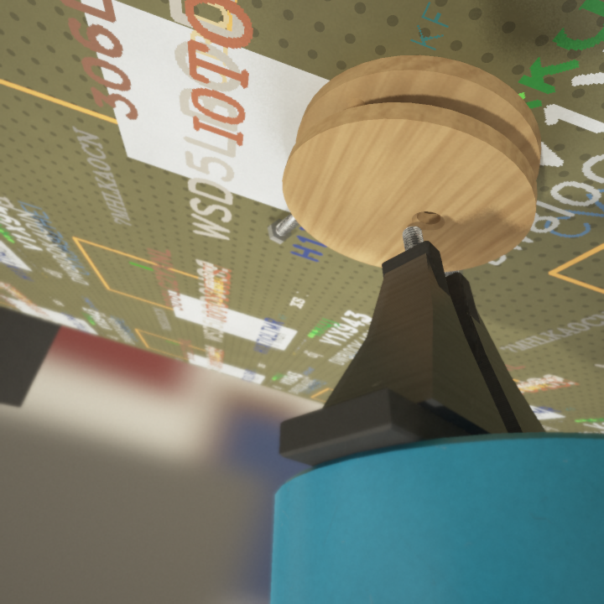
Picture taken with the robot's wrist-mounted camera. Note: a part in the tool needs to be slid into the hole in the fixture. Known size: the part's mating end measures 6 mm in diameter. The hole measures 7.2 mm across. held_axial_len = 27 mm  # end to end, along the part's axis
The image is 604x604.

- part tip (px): [411, 232]
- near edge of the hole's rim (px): [429, 214]
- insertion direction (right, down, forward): [0.26, -0.90, 0.35]
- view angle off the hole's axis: 56°
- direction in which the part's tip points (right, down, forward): [0.01, -0.82, 0.58]
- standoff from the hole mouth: 2.9 mm
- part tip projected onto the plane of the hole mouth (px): [413, 224]
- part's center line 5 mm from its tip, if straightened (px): [408, 246]
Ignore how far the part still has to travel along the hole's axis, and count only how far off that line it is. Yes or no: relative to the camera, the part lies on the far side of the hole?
Yes
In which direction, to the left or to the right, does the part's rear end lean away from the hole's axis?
right
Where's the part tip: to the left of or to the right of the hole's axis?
left
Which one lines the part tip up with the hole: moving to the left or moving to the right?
right
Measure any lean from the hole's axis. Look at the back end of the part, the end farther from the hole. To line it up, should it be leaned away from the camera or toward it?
Away
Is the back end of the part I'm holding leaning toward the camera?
Yes.
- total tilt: 20°
